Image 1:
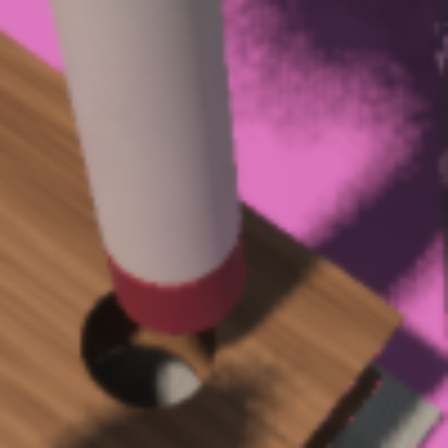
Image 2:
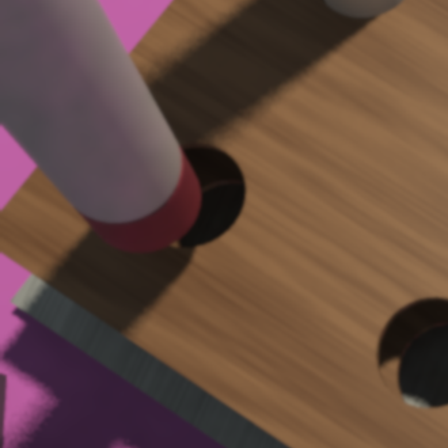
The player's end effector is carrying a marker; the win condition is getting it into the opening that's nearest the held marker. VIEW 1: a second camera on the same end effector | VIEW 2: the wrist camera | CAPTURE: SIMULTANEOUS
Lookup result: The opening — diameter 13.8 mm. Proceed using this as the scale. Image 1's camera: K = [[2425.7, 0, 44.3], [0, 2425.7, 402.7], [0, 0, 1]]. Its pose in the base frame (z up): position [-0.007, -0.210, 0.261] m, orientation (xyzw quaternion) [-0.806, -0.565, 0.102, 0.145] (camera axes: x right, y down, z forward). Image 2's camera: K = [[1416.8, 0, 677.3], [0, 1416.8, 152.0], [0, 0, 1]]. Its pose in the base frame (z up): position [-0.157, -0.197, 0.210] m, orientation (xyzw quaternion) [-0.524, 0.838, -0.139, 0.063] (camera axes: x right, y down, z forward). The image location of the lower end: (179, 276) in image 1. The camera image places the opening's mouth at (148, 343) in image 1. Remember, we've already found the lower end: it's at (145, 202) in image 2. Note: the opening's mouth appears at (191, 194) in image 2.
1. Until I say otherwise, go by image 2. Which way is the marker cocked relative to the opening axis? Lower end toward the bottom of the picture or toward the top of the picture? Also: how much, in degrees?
down, 1 degree
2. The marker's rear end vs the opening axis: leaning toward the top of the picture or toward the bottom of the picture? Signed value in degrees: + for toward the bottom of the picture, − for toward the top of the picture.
-1
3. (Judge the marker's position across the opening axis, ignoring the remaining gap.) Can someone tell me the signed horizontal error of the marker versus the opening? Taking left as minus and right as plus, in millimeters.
-2 mm
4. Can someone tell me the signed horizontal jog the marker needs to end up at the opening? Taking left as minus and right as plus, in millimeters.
+2 mm
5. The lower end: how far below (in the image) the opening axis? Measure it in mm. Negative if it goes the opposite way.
+4
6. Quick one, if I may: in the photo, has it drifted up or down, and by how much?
Down, 4 mm
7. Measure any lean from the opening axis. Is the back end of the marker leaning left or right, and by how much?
Right, 6°
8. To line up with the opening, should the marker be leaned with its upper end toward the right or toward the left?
Its upper end should be leaned toward the left.
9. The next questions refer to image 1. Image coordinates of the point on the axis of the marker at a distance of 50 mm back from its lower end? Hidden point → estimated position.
(141, 32)
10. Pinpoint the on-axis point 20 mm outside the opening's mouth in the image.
(156, 263)
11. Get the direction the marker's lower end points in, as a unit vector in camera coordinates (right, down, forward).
[0.11, 0.33, 0.94]
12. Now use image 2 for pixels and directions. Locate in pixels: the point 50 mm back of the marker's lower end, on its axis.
(28, 36)
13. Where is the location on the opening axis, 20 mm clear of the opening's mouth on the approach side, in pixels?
(140, 146)
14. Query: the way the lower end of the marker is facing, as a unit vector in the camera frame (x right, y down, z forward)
[-0.15, 0.32, 0.94]
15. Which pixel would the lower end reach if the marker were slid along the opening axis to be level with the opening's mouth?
(169, 222)
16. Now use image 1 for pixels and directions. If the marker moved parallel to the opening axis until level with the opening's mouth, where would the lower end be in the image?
(174, 313)
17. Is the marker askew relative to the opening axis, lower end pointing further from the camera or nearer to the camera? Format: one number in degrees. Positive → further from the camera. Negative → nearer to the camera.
+2
